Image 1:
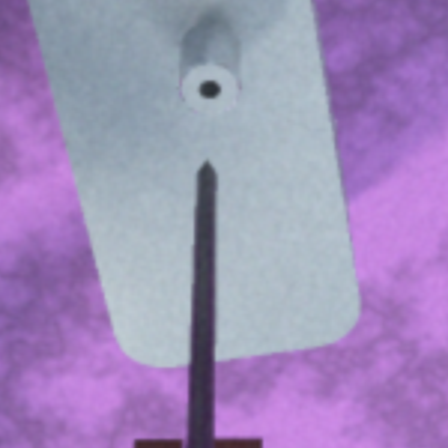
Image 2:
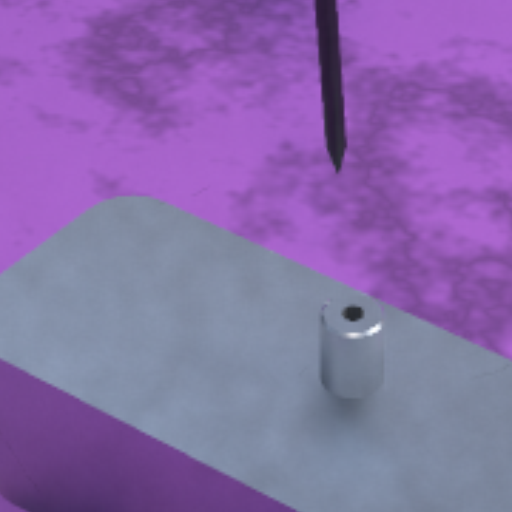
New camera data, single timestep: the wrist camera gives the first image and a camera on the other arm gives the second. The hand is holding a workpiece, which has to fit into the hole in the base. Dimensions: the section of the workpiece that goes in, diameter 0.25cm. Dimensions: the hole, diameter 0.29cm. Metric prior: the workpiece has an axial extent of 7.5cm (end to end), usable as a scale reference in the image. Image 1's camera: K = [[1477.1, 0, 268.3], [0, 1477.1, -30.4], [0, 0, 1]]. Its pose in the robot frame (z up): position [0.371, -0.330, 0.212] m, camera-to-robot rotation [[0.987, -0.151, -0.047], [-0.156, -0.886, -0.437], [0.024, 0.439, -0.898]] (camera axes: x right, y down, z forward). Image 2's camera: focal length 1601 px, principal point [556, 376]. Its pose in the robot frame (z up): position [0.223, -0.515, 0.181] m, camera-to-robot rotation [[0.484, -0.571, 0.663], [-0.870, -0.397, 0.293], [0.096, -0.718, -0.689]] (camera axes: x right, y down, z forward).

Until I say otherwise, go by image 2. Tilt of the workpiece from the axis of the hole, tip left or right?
right
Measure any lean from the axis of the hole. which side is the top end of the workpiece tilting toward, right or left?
left
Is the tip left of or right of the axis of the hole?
left
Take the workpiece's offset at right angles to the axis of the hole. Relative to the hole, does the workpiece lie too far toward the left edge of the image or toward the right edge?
It lies too far toward the left edge.
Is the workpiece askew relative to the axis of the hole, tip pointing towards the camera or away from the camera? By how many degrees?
4 degrees towards
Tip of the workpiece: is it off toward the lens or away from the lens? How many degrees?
Toward the lens, 4°
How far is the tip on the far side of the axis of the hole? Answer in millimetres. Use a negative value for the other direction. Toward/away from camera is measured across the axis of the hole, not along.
+2
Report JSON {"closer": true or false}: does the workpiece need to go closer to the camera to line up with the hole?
{"closer": true}
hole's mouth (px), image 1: [209, 89]
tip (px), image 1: [207, 160]
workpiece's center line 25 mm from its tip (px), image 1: [204, 275]
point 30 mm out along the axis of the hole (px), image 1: [206, 222]
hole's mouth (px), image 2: [352, 313]
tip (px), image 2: [338, 172]
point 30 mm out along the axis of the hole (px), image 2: [355, 120]
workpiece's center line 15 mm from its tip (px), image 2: [330, 61]
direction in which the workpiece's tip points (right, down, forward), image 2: [-0.03, 0.76, 0.65]
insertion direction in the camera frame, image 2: [-0.10, 0.72, 0.69]
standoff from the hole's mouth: 21 mm
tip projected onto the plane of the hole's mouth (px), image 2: [337, 303]
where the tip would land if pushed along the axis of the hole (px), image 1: [209, 72]
